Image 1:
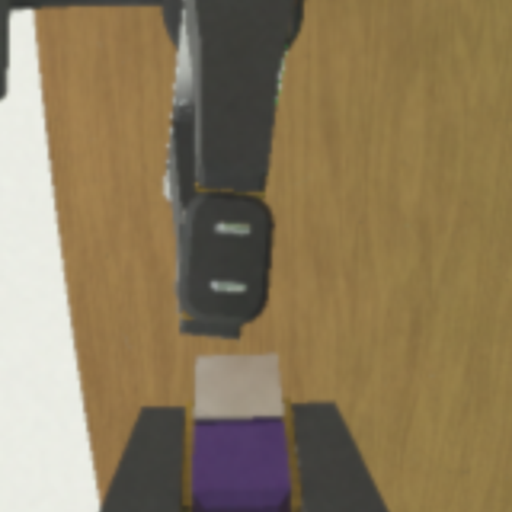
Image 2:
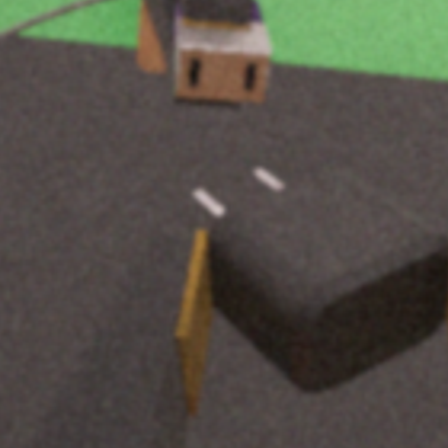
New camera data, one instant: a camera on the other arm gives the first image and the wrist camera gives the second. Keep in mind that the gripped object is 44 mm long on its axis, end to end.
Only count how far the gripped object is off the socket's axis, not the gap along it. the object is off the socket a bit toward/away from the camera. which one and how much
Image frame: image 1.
toward, 2.0 mm
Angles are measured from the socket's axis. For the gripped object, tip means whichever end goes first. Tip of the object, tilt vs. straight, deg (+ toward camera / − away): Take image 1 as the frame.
27°
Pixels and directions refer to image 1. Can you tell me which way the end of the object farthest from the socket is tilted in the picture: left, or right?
Left
